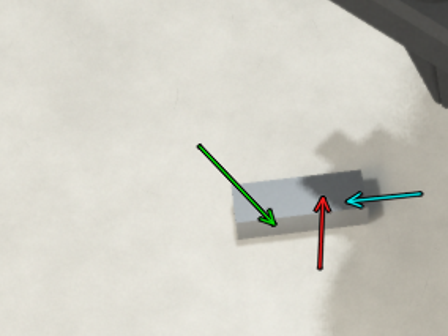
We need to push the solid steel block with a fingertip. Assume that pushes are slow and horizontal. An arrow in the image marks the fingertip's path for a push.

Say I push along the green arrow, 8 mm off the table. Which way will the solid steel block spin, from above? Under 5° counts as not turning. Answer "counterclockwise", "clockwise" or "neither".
counterclockwise
